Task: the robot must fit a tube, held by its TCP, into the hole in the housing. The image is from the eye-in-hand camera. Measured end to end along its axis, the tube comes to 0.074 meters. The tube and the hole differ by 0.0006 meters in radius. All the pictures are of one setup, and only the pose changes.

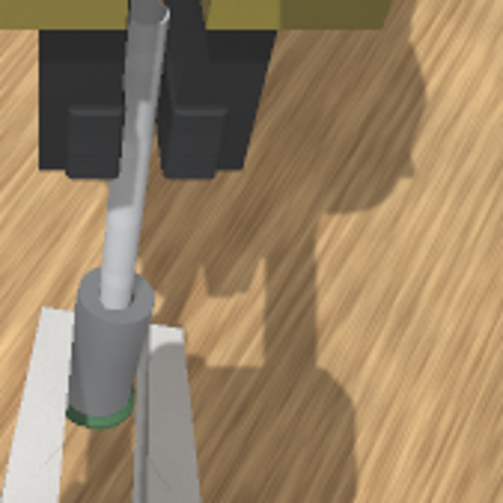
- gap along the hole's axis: 0.8 mm

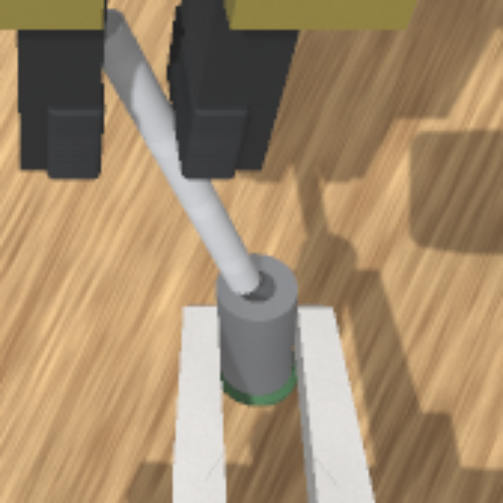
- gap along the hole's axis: 1.3 mm

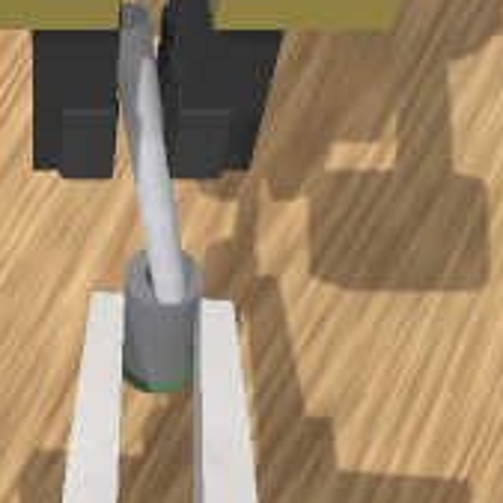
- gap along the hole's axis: 1.2 mm
